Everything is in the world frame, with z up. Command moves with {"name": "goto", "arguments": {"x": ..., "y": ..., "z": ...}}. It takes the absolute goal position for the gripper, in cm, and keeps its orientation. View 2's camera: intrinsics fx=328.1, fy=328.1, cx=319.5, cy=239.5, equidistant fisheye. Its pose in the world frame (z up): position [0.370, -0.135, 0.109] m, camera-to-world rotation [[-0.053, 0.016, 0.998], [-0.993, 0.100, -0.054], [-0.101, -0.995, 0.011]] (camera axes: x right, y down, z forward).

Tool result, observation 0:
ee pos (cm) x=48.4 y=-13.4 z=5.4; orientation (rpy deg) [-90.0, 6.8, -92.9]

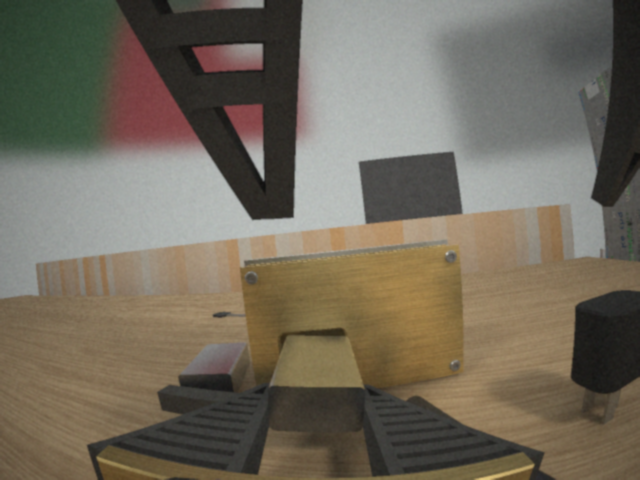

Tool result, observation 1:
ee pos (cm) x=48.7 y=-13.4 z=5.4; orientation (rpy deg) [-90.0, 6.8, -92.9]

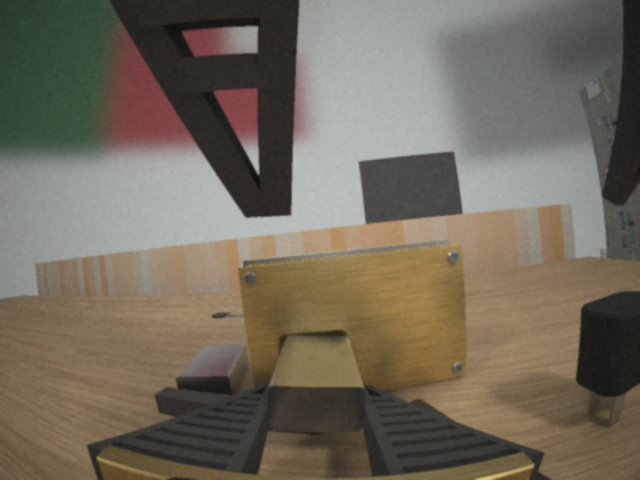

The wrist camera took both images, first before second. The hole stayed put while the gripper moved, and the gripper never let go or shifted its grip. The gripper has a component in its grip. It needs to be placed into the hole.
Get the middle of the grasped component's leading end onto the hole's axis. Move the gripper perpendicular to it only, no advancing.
{"name": "goto", "arguments": {"x": 48.7, "y": -13.2, "z": 5.4}}
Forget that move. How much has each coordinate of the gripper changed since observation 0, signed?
x=0.3 y=0.0 z=0.0
